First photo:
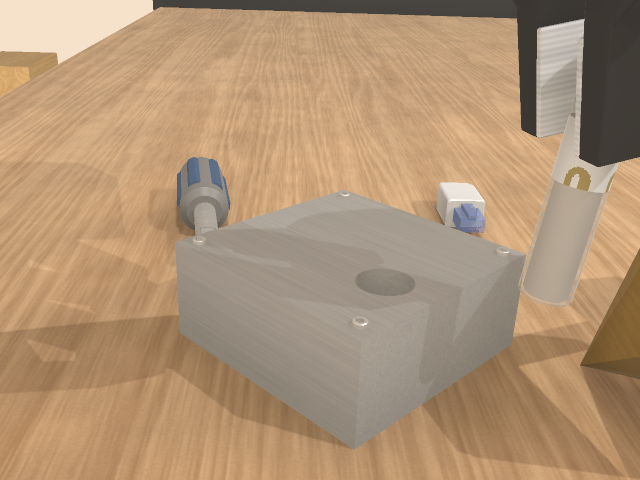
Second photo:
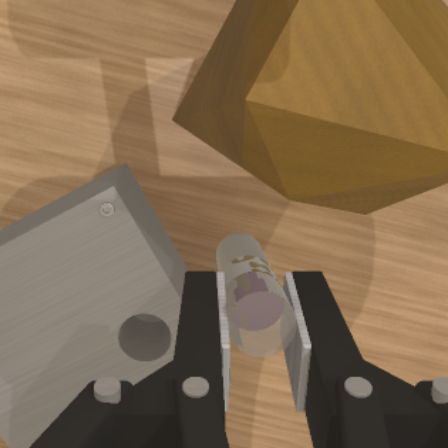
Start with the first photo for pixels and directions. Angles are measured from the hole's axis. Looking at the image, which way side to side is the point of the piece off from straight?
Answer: Left

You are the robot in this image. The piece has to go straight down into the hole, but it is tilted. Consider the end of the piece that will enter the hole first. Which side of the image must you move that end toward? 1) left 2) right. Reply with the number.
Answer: 2

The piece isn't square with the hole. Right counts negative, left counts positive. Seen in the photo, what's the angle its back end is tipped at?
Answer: -7°

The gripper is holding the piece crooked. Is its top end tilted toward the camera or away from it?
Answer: away

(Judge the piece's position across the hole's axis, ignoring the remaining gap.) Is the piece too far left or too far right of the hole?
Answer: right

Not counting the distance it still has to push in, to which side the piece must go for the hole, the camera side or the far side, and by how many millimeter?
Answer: To the far side, 10 mm.

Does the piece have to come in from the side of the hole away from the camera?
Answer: No
